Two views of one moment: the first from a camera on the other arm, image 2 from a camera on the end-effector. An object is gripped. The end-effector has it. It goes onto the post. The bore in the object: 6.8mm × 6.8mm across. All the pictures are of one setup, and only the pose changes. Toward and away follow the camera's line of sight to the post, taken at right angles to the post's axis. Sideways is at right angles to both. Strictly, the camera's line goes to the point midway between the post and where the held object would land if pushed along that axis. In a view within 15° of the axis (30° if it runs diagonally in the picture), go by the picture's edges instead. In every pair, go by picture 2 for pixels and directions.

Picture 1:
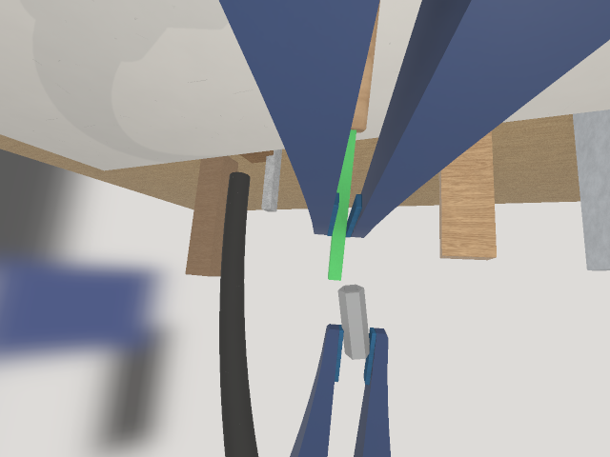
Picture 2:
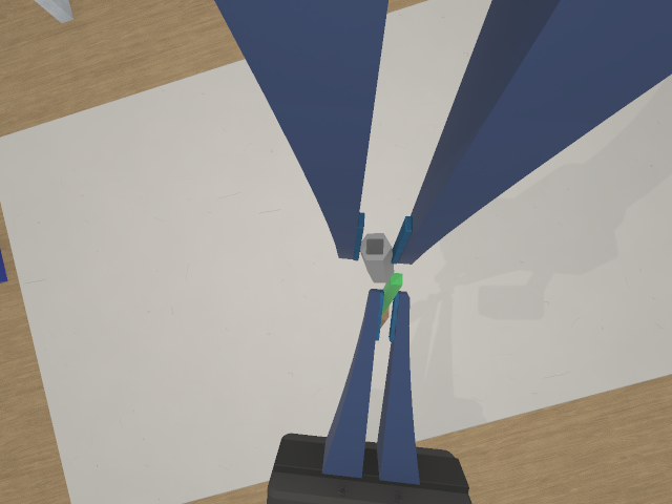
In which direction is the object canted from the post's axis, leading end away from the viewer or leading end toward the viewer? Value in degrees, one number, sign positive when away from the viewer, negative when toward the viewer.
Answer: 8.1

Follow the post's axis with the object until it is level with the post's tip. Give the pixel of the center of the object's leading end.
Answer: (379, 275)

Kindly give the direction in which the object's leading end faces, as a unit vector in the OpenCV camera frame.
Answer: [0.20, 0.35, 0.92]

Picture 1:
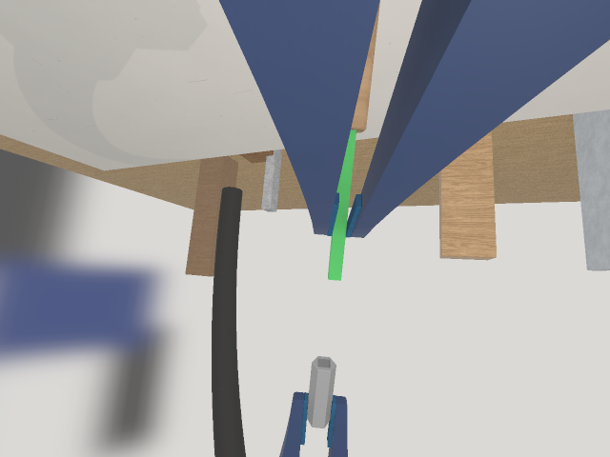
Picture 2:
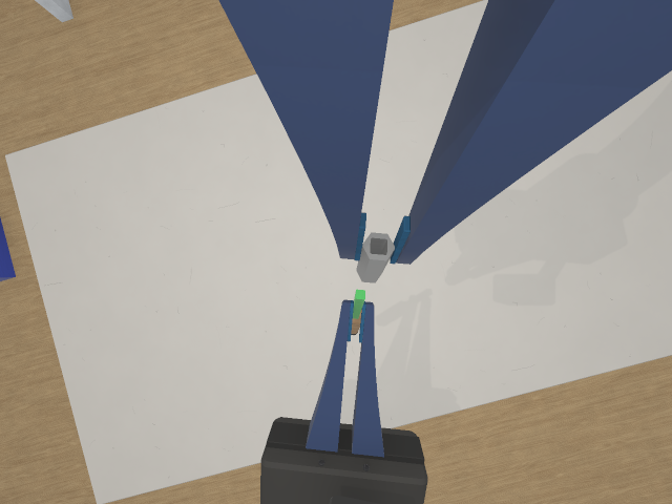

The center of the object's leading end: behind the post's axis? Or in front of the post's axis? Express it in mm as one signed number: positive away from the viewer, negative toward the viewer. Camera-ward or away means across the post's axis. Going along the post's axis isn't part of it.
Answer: -0.6

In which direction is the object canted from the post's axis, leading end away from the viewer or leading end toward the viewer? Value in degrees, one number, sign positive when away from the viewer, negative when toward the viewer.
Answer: 2.0

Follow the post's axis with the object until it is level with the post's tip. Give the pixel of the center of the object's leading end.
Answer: (362, 295)

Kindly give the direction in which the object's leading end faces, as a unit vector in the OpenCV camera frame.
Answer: [0.00, 0.35, 0.94]

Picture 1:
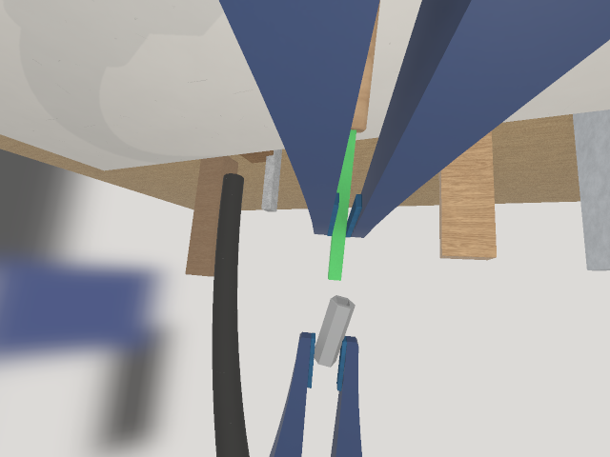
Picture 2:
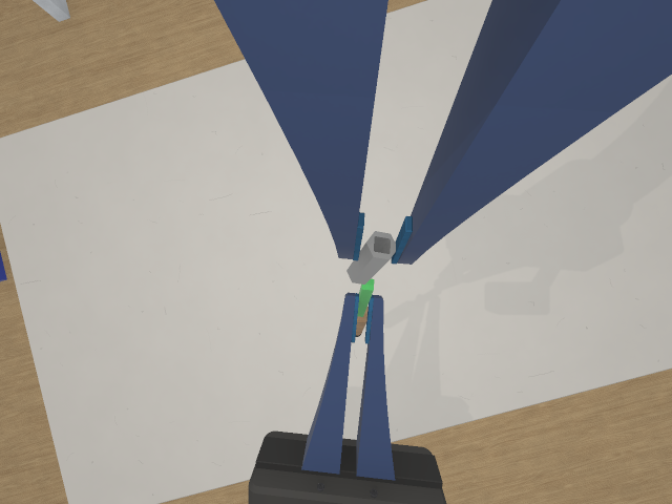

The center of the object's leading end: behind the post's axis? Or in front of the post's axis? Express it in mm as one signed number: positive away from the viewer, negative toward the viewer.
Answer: 0.2

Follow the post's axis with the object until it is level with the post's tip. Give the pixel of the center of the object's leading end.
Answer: (357, 281)

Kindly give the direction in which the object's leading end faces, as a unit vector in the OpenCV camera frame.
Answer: [-0.19, 0.38, 0.91]

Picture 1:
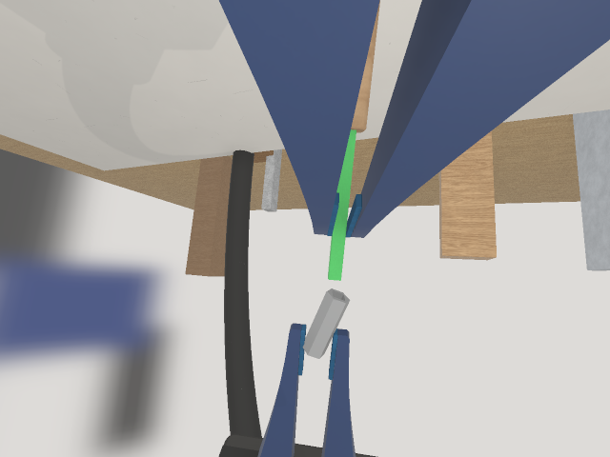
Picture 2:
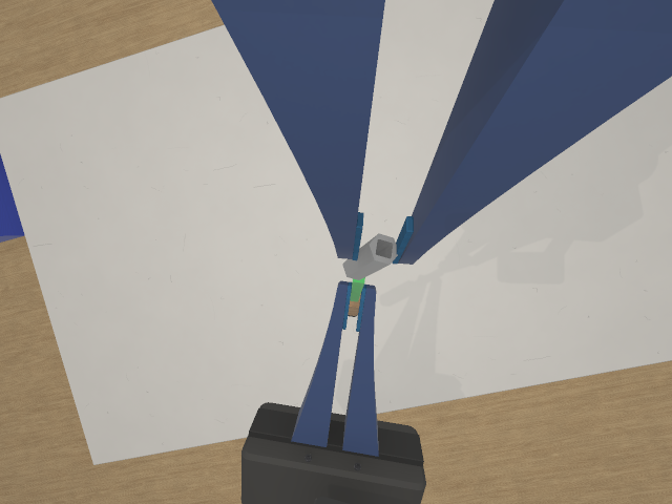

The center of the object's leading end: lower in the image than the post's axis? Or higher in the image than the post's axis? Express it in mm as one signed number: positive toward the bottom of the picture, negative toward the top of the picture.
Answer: -2.2

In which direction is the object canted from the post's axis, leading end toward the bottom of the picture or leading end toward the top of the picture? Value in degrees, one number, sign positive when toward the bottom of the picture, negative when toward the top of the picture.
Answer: -1.4

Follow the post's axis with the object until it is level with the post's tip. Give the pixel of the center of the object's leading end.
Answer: (353, 272)

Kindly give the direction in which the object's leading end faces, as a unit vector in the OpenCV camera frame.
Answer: [-0.28, 0.26, 0.92]

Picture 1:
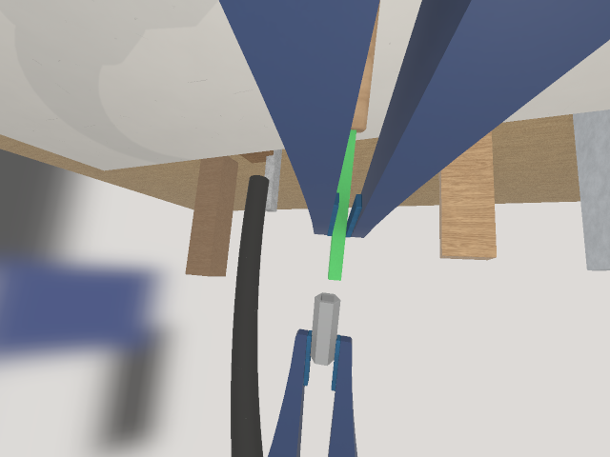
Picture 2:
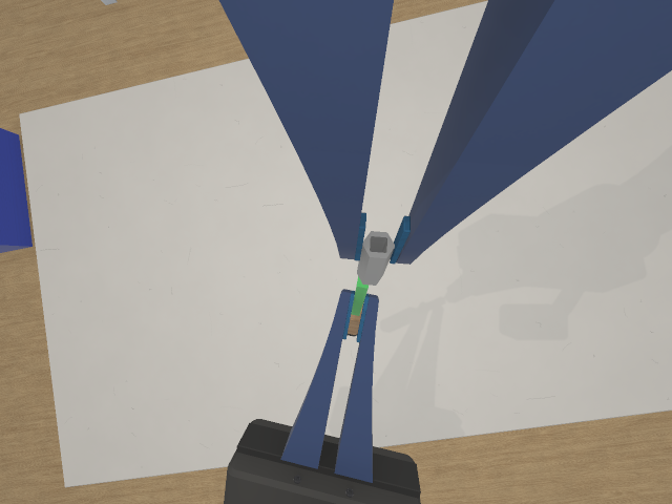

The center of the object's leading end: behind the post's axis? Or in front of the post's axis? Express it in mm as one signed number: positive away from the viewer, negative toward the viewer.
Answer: 0.9

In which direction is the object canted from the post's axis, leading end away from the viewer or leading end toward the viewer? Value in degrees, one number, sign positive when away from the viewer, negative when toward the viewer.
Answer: 0.0

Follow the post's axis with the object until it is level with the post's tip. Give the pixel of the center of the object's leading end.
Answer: (367, 281)

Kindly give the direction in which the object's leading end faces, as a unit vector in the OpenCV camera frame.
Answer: [0.00, 0.40, 0.92]

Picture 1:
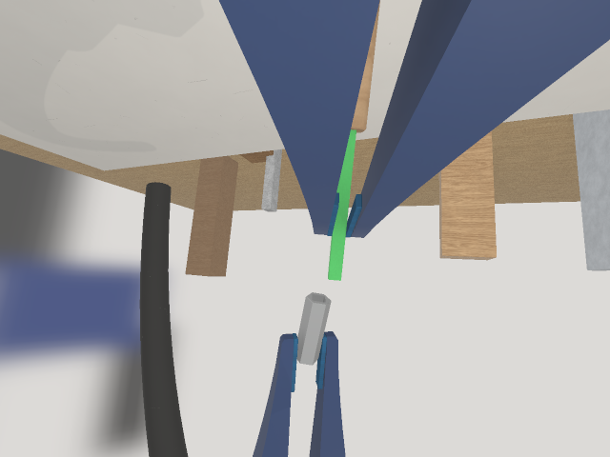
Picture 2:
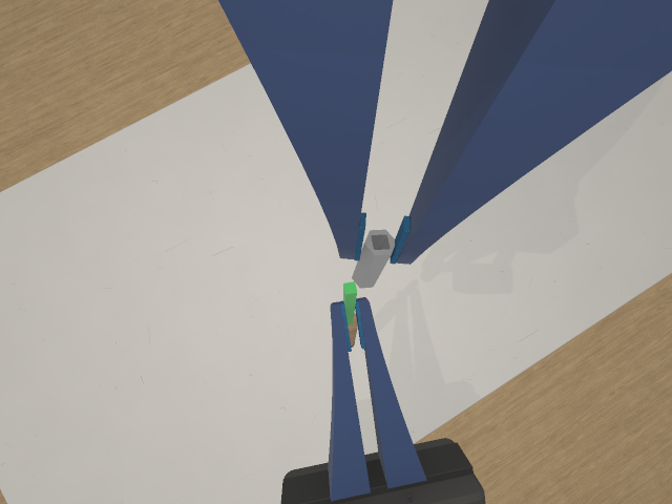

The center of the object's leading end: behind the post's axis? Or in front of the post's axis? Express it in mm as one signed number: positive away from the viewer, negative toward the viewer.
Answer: 2.2

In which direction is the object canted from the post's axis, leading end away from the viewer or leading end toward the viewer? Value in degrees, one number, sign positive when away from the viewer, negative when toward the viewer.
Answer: -2.1

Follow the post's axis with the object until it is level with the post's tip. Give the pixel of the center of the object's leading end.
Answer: (363, 285)

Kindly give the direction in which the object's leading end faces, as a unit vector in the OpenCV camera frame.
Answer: [-0.10, 0.47, 0.88]
